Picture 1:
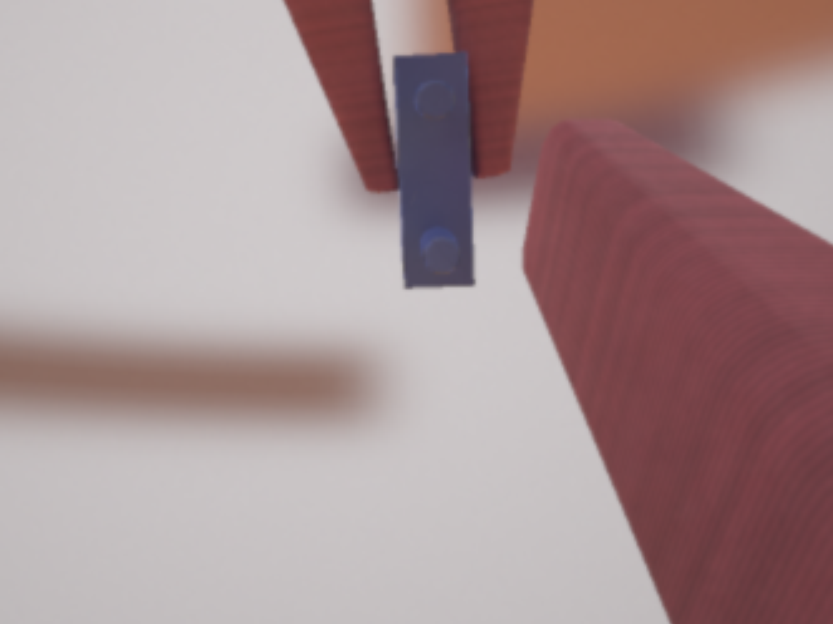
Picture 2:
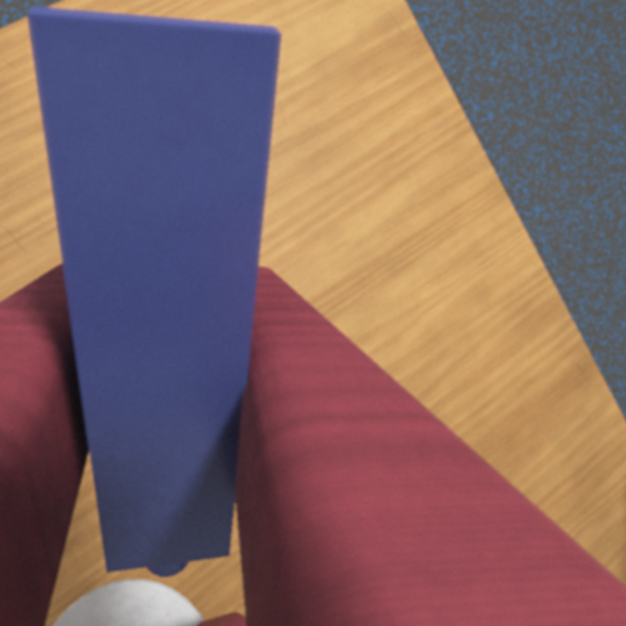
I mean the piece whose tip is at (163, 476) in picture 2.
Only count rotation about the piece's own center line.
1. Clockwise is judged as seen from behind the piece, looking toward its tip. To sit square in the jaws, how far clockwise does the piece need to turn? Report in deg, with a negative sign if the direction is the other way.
5
